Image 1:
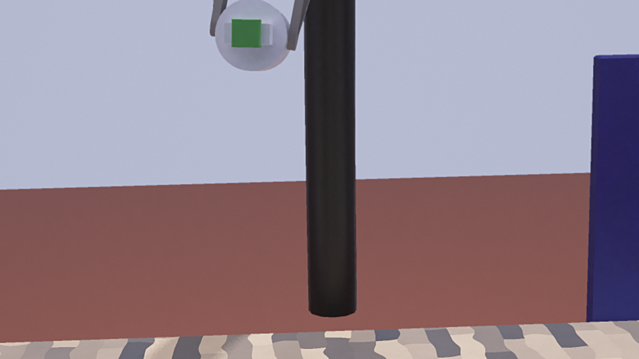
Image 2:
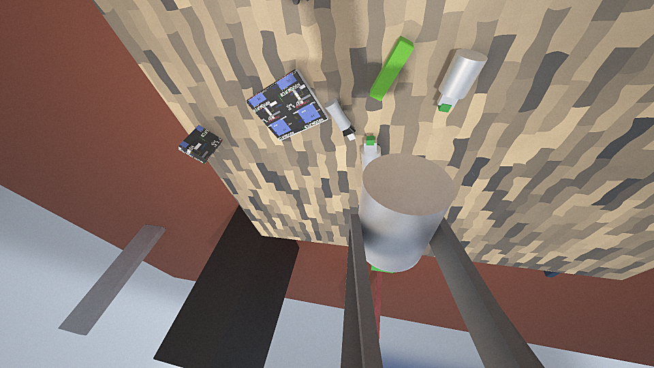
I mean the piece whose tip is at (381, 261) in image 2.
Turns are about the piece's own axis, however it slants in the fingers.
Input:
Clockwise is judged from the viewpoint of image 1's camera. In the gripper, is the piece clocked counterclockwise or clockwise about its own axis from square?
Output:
Counterclockwise
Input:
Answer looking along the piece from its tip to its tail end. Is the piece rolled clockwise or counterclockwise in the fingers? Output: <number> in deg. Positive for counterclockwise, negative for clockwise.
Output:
9
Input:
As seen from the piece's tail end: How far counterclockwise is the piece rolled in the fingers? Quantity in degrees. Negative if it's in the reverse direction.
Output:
-9
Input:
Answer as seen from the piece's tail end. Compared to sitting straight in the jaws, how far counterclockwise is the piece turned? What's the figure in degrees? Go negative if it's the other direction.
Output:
-9
